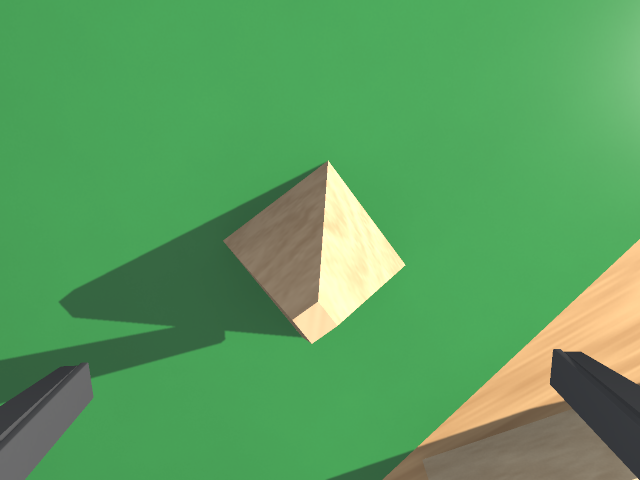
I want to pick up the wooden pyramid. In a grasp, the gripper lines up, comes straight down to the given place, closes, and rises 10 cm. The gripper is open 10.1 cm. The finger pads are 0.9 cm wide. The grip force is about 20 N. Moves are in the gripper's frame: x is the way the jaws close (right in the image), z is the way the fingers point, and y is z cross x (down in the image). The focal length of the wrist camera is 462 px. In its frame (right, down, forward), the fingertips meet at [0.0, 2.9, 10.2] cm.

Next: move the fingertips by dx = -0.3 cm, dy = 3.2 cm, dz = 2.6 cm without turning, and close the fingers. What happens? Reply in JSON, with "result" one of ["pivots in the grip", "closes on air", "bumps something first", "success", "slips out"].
{"result": "closes on air"}

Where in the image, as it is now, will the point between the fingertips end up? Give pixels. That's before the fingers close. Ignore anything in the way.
[314, 429]
